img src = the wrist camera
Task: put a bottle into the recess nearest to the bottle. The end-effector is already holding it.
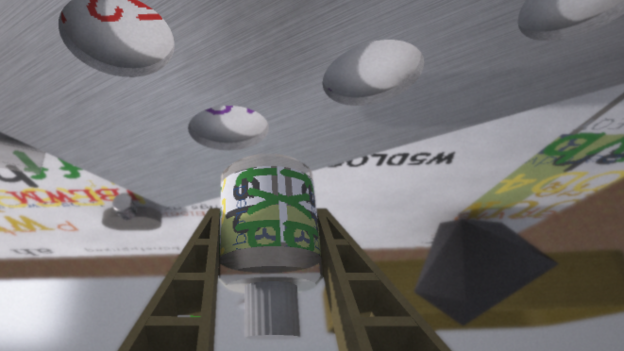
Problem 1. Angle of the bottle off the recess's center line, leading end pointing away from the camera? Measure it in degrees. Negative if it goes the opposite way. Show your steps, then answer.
If it were straight, the bottle would be seen about 63° from end-on
It's seen about 63° from end-on
Its back end leans 63 - 63 = 0°
=> 0

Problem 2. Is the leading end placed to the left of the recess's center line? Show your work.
Leading end at (266, 172), recess at (228, 130)
Gap along the axis ≈ 23.3 mm
Pushed straight in, it lands at (262, 110)
Its miss has a component of 34.8 px to the right
Scale that way ≈ 2.9 px/mm
Offset = 34.8 / 2.9 = 12.0 mm
=> No

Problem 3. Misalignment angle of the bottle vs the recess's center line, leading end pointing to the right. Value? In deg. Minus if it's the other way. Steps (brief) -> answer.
Leading end at (266, 172)
30 mm back along its center line: (270, 273)
If it were straight, that would be at (272, 274)
The difference has a component of 2.3 px to the left
At about 3.79 px/mm, that's 2.3 / 3.79 = 0.6 mm
Its back end leans asin(0.6 / 30) = 1° that way, so its leading end points to the right
=> 1

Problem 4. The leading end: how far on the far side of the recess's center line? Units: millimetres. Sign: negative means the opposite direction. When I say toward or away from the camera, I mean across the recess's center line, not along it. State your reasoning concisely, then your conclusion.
Leading end at (266, 172), recess at (228, 130)
Gap along the axis ≈ 23.3 mm
Pushed straight in, it lands at (262, 110)
Its miss has a component of 18.4 px nearer to the camera
Scale that way ≈ 1.66 px/mm
Offset = 18.4 / 1.66 = 11.1 mm
=> -11.1
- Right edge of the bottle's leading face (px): (304, 172)
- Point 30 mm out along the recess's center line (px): (228, 208)
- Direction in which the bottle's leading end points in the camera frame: [0.00, -0.87, 0.49]
